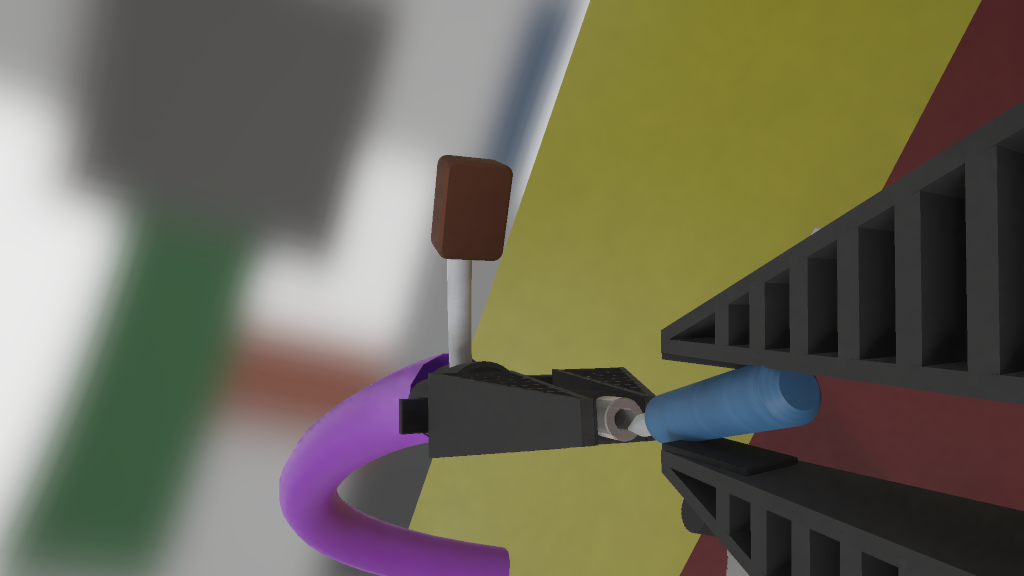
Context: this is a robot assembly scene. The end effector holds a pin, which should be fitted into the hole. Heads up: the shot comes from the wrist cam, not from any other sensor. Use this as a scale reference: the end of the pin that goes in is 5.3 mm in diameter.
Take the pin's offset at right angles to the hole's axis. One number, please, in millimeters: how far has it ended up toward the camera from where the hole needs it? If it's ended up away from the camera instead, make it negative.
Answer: +11 mm
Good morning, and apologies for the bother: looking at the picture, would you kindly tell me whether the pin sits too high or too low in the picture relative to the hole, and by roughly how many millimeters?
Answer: Too low, by 2 mm
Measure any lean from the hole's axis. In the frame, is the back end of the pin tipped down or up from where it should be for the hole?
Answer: up
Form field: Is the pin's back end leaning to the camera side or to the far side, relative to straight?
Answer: The back end leans 3° to the camera side.
